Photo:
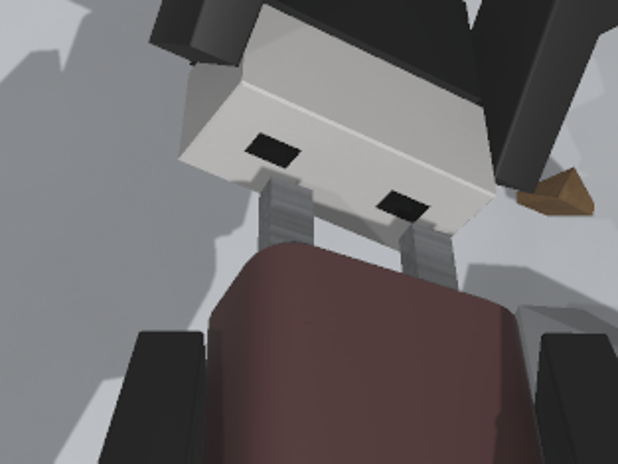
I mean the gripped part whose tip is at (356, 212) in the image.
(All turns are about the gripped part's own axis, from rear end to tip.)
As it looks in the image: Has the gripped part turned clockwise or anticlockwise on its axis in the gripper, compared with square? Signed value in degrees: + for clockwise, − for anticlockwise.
+26

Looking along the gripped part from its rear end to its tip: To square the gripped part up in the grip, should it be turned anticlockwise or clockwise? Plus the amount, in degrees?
anticlockwise, 26 deg

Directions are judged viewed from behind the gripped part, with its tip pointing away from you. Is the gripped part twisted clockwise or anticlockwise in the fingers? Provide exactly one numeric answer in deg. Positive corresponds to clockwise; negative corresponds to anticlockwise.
+26

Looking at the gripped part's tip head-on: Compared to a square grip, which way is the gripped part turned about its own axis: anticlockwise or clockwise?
anticlockwise
